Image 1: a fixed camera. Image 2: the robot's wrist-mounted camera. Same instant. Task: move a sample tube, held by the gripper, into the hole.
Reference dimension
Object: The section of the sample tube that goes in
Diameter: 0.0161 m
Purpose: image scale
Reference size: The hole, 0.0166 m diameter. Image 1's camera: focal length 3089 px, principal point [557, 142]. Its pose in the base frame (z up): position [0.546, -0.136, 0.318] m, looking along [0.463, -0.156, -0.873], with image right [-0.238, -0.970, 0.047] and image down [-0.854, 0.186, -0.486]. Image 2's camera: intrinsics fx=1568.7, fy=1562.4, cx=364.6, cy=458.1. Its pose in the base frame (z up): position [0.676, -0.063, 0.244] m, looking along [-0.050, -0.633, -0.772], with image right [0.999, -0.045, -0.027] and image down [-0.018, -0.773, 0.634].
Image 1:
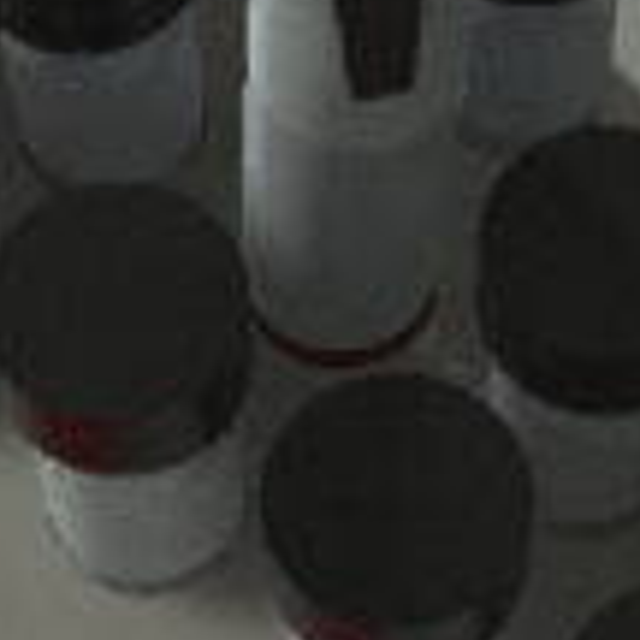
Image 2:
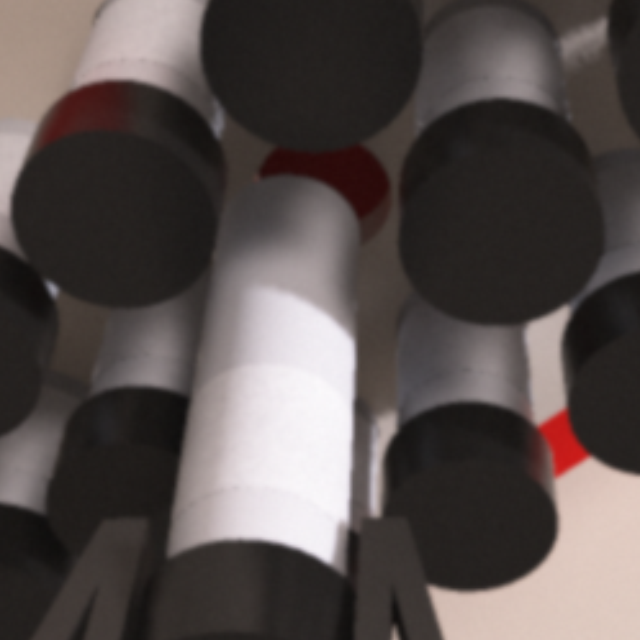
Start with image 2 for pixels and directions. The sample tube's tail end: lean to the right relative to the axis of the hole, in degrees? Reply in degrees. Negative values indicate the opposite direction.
+1

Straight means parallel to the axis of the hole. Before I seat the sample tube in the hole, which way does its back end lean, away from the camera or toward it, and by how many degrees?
Away from the camera, by 4 degrees.

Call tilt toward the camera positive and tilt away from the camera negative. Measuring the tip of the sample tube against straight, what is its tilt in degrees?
+4°
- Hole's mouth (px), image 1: [341, 282]
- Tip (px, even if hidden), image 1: [337, 268]
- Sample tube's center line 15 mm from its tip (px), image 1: [346, 180]
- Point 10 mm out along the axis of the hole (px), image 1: [340, 228]
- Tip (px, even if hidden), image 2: [289, 230]
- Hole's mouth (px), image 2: [322, 195]
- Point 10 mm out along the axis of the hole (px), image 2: [318, 239]
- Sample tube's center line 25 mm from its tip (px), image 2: [275, 370]
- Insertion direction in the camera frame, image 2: [0.03, -0.63, 0.77]
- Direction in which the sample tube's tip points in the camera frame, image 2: [0.02, -0.68, 0.73]
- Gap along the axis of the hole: 9.4 mm
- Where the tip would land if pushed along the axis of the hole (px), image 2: [294, 189]
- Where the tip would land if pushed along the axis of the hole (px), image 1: [338, 318]

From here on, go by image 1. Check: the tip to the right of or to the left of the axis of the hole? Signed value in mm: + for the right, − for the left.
-0.4
